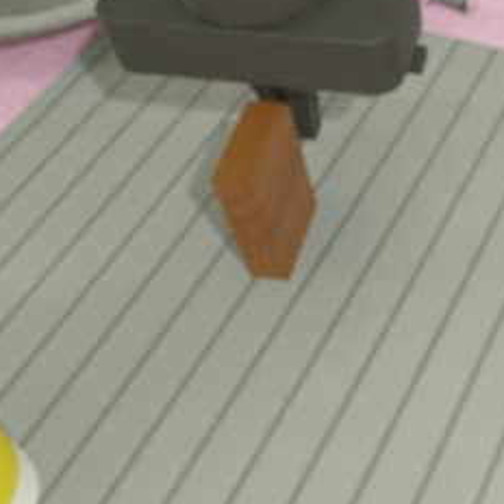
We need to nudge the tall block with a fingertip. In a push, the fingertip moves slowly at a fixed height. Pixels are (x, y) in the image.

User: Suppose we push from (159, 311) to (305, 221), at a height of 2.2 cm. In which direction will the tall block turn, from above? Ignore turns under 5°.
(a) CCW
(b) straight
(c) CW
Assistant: a
